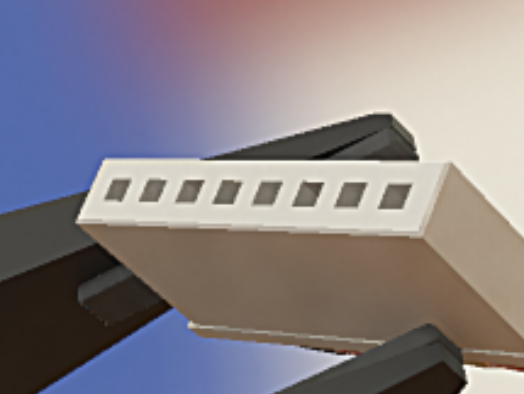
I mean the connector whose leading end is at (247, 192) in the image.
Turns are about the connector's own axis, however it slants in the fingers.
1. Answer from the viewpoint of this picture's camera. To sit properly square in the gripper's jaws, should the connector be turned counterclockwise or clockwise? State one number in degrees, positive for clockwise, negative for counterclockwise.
-32
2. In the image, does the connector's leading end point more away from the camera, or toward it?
toward
